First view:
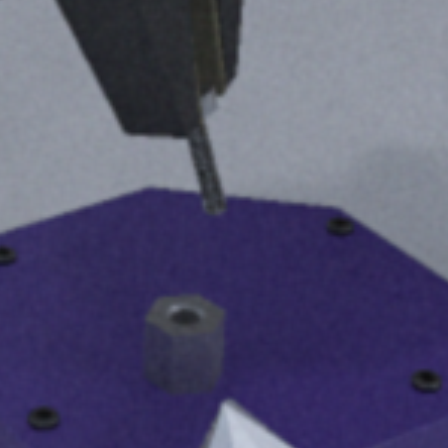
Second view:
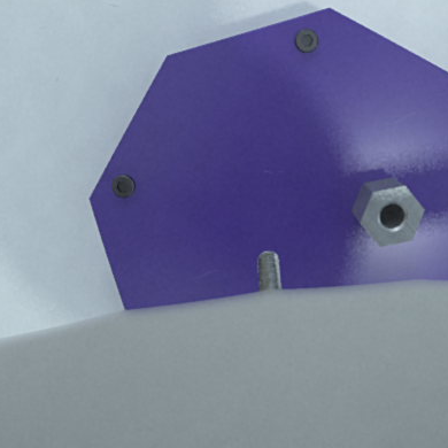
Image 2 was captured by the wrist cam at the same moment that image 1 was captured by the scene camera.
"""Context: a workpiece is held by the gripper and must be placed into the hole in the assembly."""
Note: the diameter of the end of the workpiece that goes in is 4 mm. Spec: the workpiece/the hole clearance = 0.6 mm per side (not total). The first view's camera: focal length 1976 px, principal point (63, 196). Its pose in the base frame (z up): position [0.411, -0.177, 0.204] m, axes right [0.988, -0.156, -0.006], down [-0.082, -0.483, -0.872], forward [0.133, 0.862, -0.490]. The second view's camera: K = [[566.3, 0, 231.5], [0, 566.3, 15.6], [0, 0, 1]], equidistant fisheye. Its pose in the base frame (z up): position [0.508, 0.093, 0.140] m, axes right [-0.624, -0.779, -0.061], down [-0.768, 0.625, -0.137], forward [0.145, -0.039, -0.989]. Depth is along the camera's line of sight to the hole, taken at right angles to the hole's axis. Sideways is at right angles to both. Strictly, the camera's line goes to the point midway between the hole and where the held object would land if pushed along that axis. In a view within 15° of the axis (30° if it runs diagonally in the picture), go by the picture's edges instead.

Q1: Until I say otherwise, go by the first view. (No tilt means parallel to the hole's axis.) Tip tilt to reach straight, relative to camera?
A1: 5° away from the camera.
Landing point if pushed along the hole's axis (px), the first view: (215, 237)
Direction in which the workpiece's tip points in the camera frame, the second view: [0.03, -0.14, 0.99]
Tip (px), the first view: (216, 210)
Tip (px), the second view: (268, 259)
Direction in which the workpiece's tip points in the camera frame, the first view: [0.26, 0.89, 0.37]
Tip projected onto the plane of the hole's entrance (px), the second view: (268, 251)
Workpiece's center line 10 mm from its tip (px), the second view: (269, 289)
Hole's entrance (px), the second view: (392, 216)
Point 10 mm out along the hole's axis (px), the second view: (404, 228)
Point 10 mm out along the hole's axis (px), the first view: (186, 262)
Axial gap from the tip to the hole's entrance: 5.5 mm
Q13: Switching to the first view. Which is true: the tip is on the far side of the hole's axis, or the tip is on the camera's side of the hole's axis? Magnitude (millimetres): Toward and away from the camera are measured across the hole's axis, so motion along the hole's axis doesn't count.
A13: Far side, 25.1 mm
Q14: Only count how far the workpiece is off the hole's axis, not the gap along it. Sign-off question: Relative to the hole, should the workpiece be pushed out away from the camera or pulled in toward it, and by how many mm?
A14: In toward the camera, 25.1 mm
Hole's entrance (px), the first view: (185, 314)
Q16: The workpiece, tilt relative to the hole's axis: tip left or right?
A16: Right
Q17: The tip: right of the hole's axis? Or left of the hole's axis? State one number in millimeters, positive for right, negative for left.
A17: 4.7
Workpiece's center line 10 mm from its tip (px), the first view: (203, 158)
